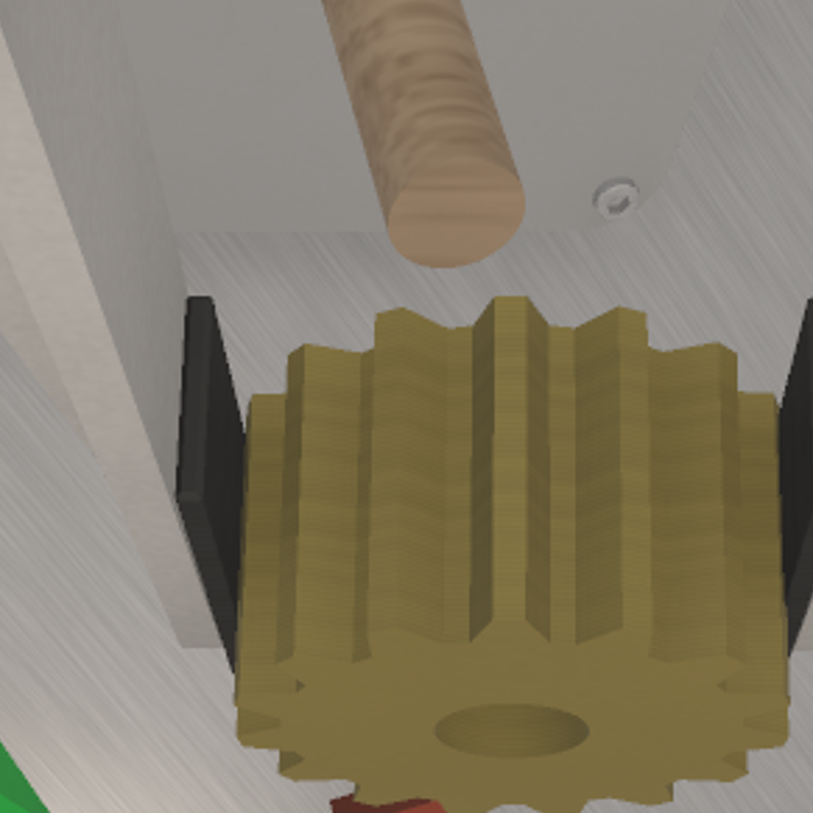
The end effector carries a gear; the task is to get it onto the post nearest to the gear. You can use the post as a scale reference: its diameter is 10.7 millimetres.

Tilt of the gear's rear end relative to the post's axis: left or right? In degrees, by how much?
Left, 15°

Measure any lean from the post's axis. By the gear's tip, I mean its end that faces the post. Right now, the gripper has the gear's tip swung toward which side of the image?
Right

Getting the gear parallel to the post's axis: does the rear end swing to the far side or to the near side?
Near side

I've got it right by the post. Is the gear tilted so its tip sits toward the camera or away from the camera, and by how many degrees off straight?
Tip toward the camera, 9°

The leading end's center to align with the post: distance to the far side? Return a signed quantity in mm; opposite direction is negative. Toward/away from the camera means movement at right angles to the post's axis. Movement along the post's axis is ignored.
-7.7

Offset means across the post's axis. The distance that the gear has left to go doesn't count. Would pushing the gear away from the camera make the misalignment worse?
Yes

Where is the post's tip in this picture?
(457, 215)

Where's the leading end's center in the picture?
(513, 442)

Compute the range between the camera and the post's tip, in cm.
16.7 cm

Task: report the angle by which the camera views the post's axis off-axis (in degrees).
46°

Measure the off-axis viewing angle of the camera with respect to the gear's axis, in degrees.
62°

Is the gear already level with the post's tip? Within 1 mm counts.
No

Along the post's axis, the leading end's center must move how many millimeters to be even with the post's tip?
15.9 mm
